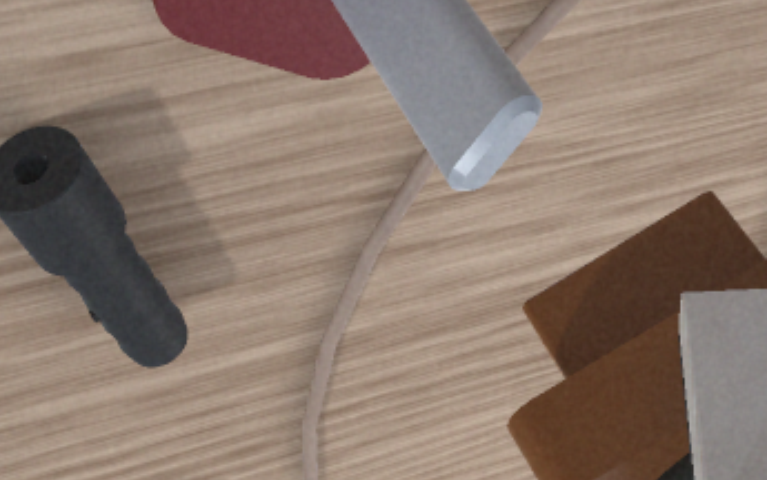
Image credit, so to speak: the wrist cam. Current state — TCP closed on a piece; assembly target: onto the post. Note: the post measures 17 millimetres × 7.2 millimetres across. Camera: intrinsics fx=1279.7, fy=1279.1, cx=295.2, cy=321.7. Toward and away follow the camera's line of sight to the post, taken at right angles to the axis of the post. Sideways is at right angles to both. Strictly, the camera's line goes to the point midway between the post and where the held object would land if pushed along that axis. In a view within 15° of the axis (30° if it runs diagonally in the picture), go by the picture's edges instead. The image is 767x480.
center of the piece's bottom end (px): (624, 273)
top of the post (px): (499, 151)
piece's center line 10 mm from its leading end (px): (671, 338)
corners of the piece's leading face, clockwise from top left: (519, 303), (711, 186), (724, 244), (547, 351)
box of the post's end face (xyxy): [463, 111, 536, 190]
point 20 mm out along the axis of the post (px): (573, 259)
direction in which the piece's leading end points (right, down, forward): [-0.39, -0.76, 0.52]
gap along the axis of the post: 28 mm
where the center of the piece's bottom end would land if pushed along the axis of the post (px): (515, 118)
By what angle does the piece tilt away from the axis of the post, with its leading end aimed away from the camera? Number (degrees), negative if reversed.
-3
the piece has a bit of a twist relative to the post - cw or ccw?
cw
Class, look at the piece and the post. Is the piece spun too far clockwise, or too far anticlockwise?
clockwise
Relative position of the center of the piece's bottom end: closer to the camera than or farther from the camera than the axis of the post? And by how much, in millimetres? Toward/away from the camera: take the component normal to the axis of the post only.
closer, 4 mm
